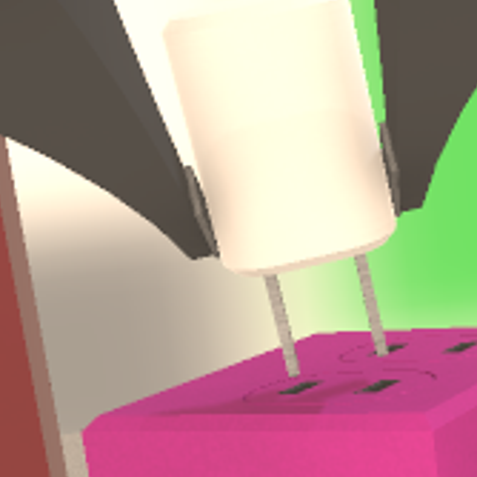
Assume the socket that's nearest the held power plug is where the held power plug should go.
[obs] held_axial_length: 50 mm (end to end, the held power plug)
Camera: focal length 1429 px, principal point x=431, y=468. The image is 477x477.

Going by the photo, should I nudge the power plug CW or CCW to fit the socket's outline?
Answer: Nudge it 32° CW.
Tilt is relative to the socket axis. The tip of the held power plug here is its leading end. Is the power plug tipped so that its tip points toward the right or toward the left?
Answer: Its tip points toward the right.
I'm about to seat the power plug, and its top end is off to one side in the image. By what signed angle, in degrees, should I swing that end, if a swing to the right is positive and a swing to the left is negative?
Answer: 6°
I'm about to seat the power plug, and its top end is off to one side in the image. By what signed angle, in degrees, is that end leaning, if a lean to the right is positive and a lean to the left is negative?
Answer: -6°
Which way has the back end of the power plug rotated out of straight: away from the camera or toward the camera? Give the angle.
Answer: Toward the camera, 10°
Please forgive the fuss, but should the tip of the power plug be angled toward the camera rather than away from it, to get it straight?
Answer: Yes
